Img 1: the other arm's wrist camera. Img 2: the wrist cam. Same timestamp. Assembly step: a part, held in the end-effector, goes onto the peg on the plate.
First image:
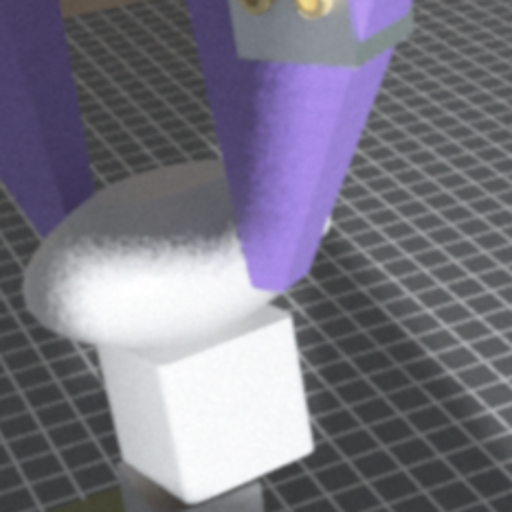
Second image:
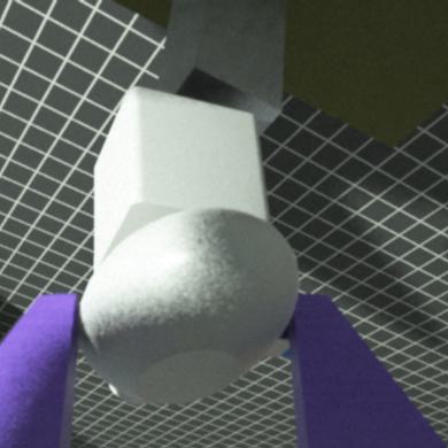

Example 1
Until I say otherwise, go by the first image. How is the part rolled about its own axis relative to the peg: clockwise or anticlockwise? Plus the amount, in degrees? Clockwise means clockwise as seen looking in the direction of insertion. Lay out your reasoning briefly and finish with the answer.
Across its leading end, its midline runs from (154, 481) to (277, 428)
Matched to the peg, that would run from (150, 478) to (281, 431)
So it's rolled about 7° anticlockwise
Final answer: 7° anticlockwise
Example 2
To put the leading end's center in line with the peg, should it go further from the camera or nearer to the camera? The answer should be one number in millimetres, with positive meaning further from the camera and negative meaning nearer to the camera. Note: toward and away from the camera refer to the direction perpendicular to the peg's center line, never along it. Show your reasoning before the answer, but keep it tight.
The first image: leading end at (217, 454), peg at (187, 473)
The second image: leading end at (172, 143), peg at (213, 122)
Let g be the gap along the axis, d the offset away from the first image's camera, and s the offset to the right in the first image
s ≈ 4.9 mm
In the first image it looks 2.2 mm out along the axis: 0.8 g + 0.6 d - 0.01 s = 2.2
In the second image it looks -6.6 mm across the axis (right is positive): 0.7 d - 0.72 s = -6.6
Solving: g = 6.1 mm, d = -4.4 mm
Final answer: 4.4
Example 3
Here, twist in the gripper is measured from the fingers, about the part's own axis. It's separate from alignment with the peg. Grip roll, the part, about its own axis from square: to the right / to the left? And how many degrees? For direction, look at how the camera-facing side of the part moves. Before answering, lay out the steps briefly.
Across its leading end, its midline runs from (154, 481) to (277, 428)
Square in the fingers, that would run from (171, 488) to (260, 422)
So it's rolled about 21° to the left
Final answer: 21° left
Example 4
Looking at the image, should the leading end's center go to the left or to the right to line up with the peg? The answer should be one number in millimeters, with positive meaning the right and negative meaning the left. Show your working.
Leading end at (217, 454), peg at (187, 473)
Gap along the axis ≈ 6.0 mm
Pushed straight on, it lands at (221, 485)
Its miss has a component of 31.7 px to the right
Scale that way ≈ 6.41 px/mm
Offset = 31.7 / 6.41 = 4.9 mm
Final answer: -4.9
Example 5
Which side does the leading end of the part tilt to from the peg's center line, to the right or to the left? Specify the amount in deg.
3° right
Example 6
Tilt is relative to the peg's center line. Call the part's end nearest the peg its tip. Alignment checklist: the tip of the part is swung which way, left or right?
right
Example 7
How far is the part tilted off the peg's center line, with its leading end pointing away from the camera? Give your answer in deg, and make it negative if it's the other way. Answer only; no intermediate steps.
-9
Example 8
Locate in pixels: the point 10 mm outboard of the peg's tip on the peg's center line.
(180, 421)
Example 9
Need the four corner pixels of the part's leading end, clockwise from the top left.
(119, 458), (240, 408), (317, 450), (190, 506)
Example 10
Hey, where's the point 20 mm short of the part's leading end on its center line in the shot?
(193, 335)
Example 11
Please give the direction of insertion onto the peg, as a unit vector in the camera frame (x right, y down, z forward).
[0.05, 0.80, 0.60]
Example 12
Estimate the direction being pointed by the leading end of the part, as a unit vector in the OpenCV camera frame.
[0.14, 0.88, 0.46]
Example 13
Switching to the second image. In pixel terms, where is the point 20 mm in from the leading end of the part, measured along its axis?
(178, 241)
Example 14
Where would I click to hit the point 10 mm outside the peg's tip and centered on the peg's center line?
(208, 163)
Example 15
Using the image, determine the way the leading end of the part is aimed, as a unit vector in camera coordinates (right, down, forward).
[-0.05, -0.89, 0.46]
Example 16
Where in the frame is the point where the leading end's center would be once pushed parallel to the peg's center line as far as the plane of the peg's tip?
(176, 119)
